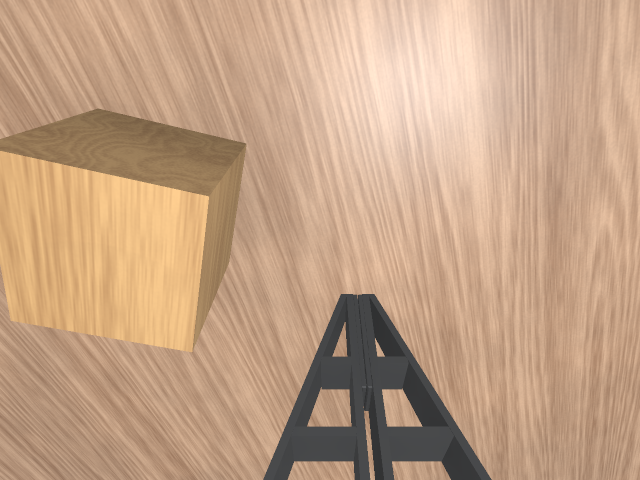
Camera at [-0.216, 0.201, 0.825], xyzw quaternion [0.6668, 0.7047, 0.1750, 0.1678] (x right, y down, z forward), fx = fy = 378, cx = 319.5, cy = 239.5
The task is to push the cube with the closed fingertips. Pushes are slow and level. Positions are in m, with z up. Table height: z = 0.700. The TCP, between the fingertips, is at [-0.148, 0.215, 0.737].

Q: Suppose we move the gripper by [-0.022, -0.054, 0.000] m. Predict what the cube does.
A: It slides, and turns counterclockwise by about 10° (seen from above).

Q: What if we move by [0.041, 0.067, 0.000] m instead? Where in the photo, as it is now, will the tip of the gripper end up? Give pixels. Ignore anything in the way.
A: [539, 410]
